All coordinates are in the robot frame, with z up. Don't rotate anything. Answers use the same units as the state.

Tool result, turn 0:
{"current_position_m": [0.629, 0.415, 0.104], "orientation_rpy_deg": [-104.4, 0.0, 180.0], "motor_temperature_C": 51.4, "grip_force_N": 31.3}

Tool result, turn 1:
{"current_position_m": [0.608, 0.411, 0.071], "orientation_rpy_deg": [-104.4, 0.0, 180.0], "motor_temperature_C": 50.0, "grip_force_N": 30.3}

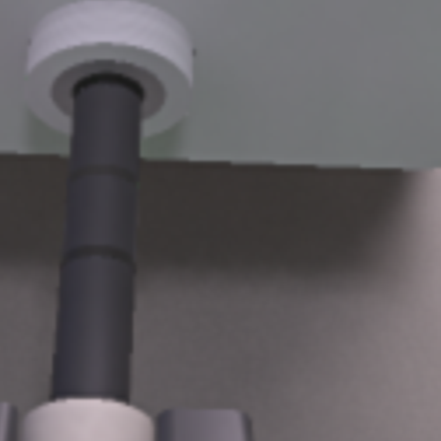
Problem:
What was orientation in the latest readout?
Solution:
[-104.4, 0.0, 180.0]
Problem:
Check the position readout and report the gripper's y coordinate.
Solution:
0.411 m
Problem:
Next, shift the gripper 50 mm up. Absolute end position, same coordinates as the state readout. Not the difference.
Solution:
[0.608, 0.411, 0.121]
